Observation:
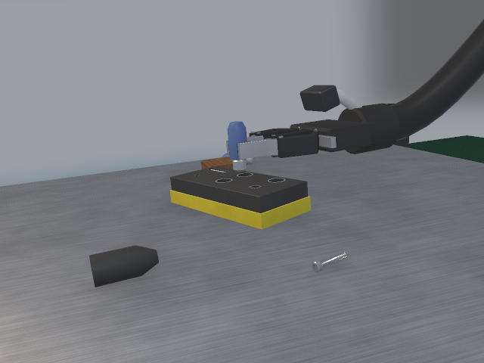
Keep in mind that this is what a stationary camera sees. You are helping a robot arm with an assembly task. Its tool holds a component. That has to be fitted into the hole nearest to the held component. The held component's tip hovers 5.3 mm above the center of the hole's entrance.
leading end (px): (240, 170)
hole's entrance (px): (244, 174)
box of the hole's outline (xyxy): [237, 173, 251, 176]
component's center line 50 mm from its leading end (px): (236, 125)
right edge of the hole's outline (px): (251, 174)
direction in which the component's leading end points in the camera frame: [0.08, 0.97, 0.23]
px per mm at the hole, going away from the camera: 0.2
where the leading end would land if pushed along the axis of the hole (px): (240, 175)
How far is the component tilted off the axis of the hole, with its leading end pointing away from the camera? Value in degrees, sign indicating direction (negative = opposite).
0
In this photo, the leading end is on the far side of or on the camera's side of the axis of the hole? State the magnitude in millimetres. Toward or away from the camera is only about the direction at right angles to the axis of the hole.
Hard to tell from this view: probably between 14.0 mm to the camera's side and 7.0 mm to the far side. A closer look or another angle would help.
